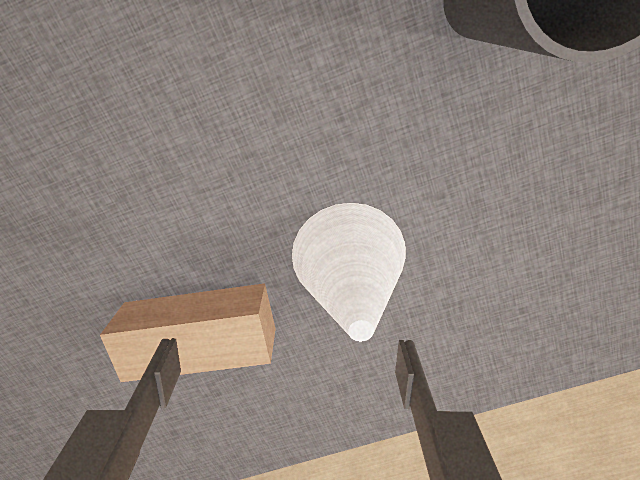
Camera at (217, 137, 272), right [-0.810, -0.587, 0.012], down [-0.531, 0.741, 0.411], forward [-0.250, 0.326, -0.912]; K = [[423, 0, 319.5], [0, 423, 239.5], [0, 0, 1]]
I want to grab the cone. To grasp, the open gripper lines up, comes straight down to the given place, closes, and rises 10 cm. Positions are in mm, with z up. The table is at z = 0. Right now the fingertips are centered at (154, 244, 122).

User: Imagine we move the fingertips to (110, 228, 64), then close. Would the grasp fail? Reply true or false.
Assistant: false

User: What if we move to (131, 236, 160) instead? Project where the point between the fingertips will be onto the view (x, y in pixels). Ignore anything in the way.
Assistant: (347, 439)

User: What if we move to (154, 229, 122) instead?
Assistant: (307, 333)

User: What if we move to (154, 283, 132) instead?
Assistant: (238, 427)

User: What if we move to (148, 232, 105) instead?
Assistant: (315, 322)

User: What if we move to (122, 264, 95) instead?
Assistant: (320, 373)

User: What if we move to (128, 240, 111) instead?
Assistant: (339, 360)

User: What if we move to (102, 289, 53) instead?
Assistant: (321, 367)

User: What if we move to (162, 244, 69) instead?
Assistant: (282, 285)
